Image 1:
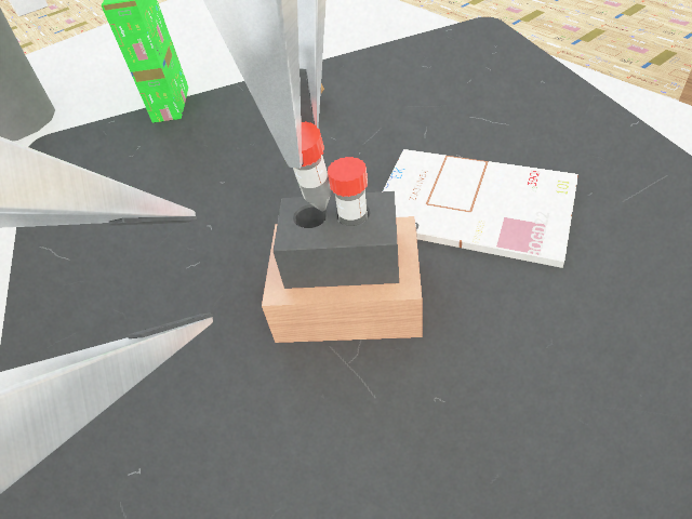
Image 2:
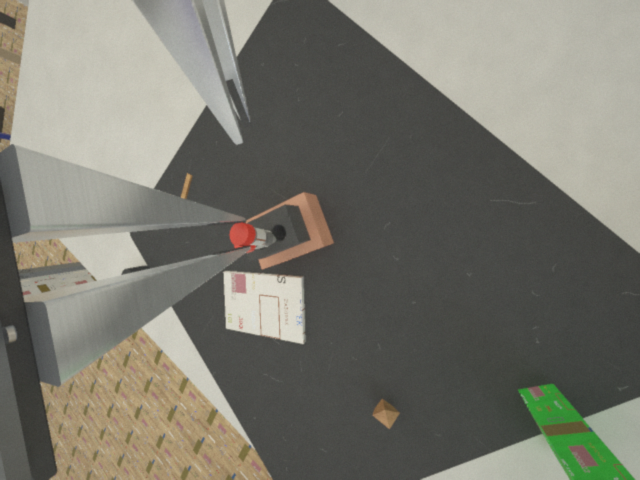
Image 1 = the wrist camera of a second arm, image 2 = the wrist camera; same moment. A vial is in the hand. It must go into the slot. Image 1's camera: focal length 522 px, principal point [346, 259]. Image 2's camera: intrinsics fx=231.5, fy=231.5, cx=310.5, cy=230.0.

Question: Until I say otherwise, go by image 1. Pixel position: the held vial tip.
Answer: [322, 208]
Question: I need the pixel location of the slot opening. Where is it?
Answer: [310, 216]
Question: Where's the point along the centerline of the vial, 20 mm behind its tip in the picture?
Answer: [313, 181]
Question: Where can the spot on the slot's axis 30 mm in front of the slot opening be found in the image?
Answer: [299, 166]
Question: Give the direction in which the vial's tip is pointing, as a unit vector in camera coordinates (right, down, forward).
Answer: [0.16, 0.53, 0.83]
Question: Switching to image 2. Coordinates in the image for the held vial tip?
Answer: [274, 239]
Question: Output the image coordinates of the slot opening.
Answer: [278, 232]
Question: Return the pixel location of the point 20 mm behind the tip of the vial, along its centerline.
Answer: [261, 237]
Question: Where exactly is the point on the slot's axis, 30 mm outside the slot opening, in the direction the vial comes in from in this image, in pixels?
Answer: [258, 235]
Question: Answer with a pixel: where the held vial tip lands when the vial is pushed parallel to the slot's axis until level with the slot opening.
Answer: [274, 239]
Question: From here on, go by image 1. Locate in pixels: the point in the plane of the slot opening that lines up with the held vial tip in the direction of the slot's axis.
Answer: [322, 209]
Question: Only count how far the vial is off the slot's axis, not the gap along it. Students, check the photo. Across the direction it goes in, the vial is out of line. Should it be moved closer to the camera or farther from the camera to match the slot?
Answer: Closer
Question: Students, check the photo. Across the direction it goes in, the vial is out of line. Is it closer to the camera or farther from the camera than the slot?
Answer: Farther
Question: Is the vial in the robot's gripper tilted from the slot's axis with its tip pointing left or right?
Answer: right
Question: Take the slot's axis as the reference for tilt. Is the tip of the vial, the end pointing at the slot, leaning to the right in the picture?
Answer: Yes
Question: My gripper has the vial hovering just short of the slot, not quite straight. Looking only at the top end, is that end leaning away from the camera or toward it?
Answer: Toward the camera.
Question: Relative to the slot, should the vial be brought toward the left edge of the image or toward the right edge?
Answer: It should be brought toward the left edge.
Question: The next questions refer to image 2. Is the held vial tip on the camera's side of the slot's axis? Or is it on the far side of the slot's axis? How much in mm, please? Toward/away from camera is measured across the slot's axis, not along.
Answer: 4.5 mm to the far side
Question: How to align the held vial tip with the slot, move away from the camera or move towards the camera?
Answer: towards
